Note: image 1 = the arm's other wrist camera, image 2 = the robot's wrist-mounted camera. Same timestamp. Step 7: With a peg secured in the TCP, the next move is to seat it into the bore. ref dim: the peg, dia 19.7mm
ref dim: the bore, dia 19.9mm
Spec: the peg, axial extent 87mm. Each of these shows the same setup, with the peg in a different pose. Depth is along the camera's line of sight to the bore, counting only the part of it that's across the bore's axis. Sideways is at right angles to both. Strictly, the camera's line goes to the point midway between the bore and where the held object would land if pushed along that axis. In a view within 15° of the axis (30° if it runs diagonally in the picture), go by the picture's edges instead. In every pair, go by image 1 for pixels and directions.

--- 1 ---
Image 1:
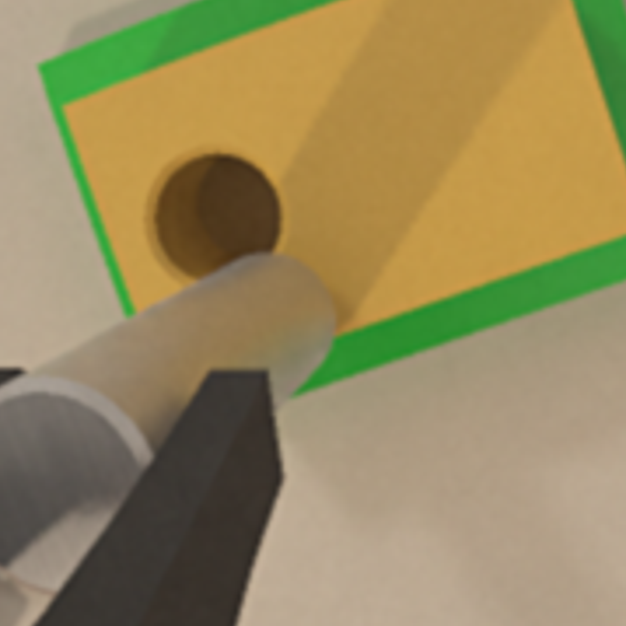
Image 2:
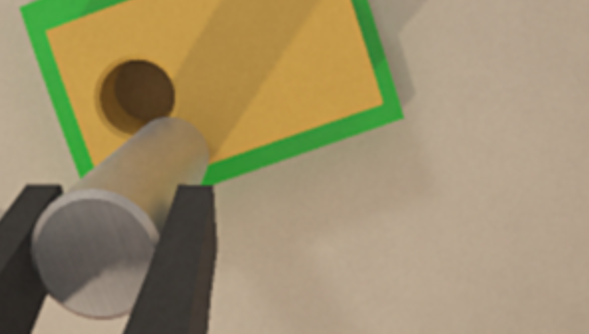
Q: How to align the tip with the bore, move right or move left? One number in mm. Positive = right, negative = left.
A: -8.7

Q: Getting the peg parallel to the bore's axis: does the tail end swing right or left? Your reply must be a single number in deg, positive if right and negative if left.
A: +5

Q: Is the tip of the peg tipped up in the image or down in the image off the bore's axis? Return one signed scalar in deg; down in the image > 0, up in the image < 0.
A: 0

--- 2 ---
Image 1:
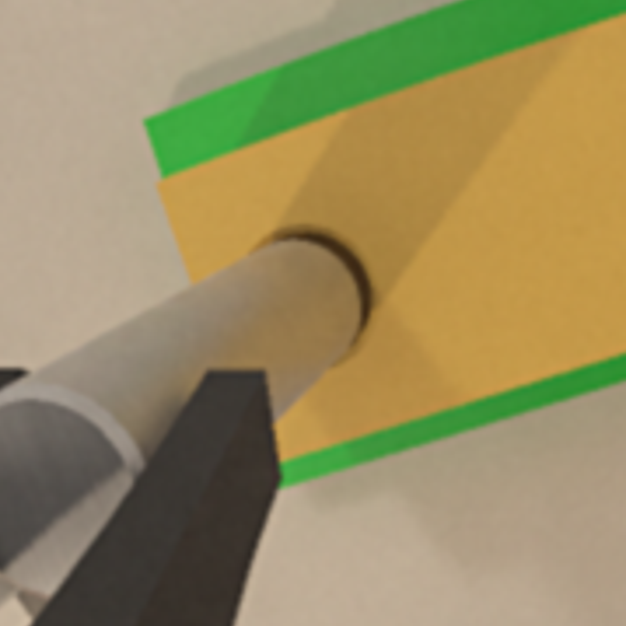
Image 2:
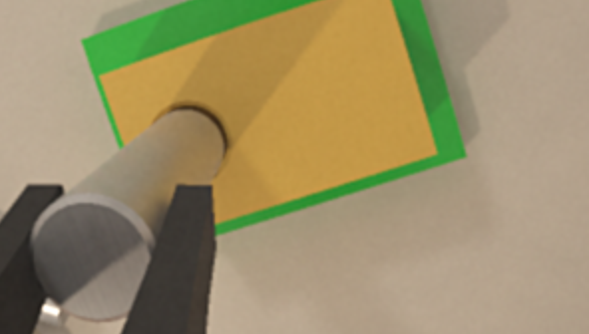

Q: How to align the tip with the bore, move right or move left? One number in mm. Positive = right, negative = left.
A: 0.0

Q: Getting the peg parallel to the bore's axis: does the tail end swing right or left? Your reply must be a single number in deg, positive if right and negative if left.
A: 0

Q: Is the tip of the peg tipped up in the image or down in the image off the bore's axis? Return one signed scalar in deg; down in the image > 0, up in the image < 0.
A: 0

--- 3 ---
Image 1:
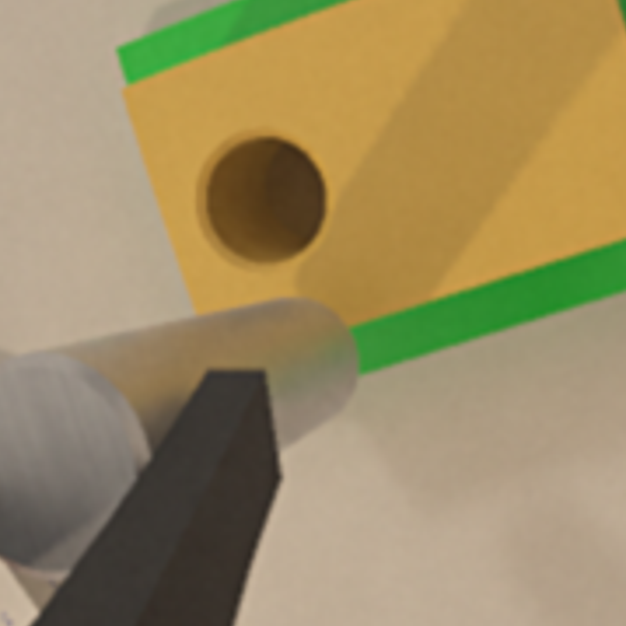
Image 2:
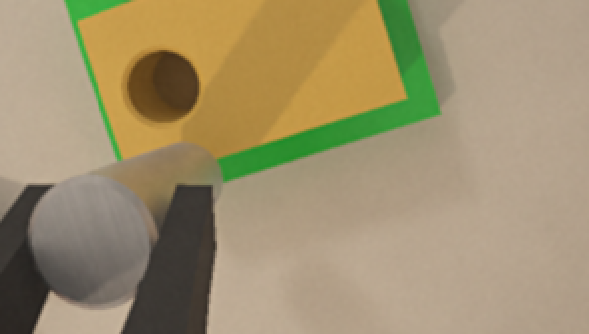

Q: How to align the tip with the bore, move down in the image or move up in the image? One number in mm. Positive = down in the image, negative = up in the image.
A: -23.9

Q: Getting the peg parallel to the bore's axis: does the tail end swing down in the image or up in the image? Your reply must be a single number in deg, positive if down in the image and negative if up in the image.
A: +5

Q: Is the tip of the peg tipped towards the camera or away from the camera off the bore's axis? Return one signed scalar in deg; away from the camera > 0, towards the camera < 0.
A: +3

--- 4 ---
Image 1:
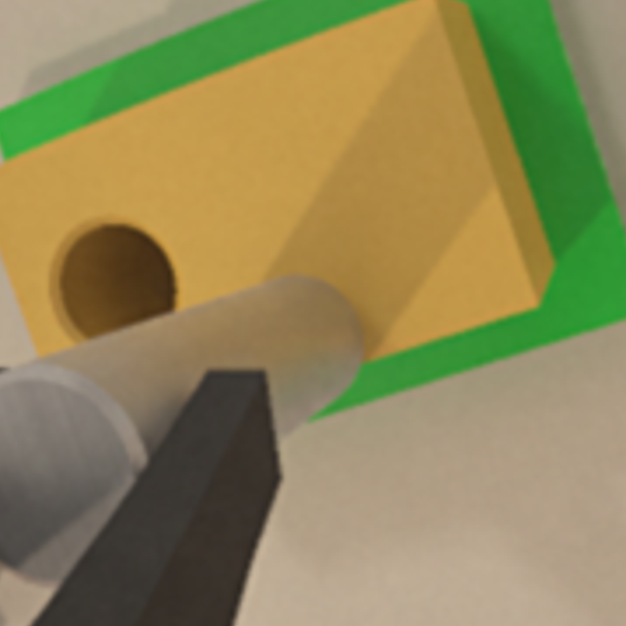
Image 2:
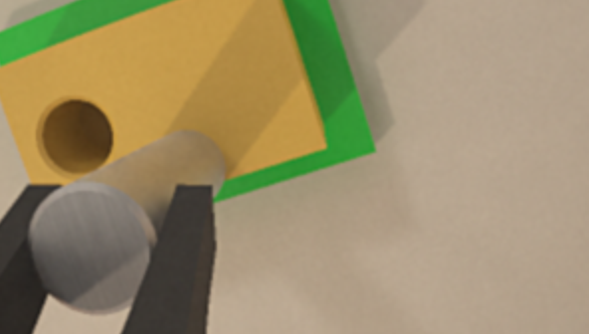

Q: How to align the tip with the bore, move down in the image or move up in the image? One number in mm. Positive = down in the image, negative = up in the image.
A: -21.3

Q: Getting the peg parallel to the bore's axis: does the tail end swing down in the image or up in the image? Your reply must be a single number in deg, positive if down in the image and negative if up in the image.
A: +4
